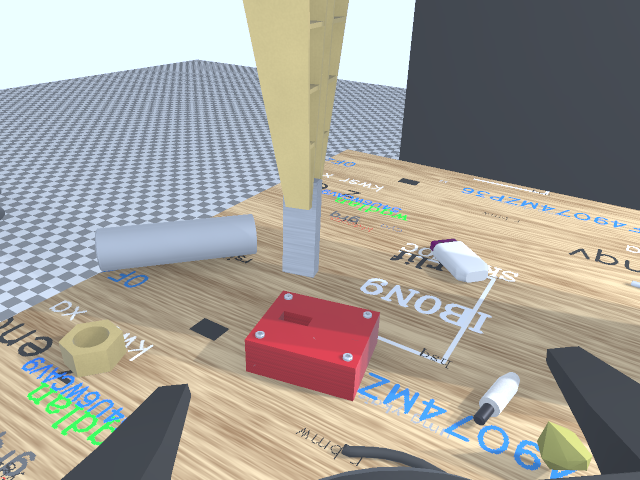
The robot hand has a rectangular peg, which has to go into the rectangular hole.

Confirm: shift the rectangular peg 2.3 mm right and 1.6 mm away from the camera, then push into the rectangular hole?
Not yet. That move goes the wrong way. Shift the rectangular peg 2.3 mm left and 1.6 mm away from the camera. Then slide it straight in.
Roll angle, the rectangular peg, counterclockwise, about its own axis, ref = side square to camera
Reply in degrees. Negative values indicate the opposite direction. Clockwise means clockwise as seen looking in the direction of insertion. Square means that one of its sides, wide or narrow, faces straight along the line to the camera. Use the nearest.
-20
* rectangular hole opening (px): (295, 318)
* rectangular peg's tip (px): (300, 272)
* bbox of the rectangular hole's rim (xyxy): [277, 310, 312, 326]
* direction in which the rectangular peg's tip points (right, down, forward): [-0.04, 0.90, 0.44]
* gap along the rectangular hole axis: 28.6 mm
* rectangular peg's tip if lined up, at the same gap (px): (295, 270)
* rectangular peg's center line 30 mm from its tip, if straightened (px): (301, 215)
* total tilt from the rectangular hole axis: 2°
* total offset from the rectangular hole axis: 2.8 mm
